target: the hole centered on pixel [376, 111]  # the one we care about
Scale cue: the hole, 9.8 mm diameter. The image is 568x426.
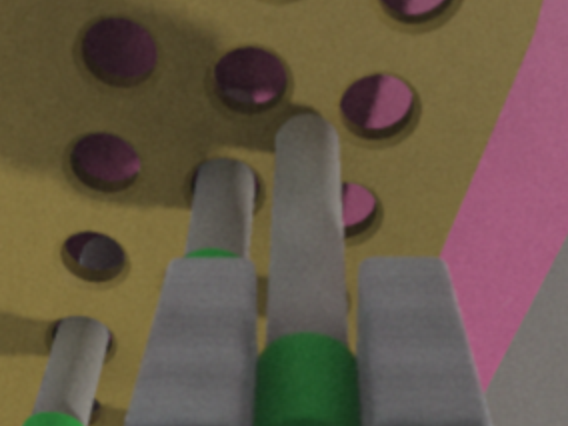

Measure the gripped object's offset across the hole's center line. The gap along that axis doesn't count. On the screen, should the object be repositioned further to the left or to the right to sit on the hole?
It should be repositioned further to the right.
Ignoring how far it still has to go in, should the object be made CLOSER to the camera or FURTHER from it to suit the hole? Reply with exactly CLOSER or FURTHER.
CLOSER
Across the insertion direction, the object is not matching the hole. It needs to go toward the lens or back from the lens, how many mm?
Toward the lens, 2.4 mm.
